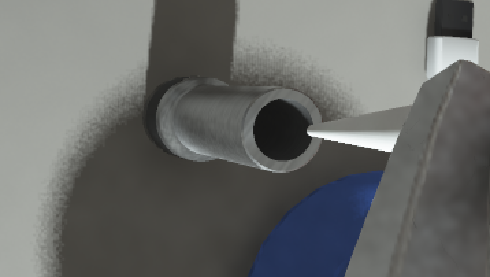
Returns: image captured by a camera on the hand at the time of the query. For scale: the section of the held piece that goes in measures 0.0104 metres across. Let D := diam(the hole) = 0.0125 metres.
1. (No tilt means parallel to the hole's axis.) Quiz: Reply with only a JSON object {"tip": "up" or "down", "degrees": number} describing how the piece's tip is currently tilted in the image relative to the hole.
{"tip": "down", "degrees": 3.2}
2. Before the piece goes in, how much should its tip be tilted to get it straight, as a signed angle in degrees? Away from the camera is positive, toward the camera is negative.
+2.7°
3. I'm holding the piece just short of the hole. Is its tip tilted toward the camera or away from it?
Toward the camera.
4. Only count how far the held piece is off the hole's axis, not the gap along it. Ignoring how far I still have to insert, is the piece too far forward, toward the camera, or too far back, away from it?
It's too far back.
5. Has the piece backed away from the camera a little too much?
Yes
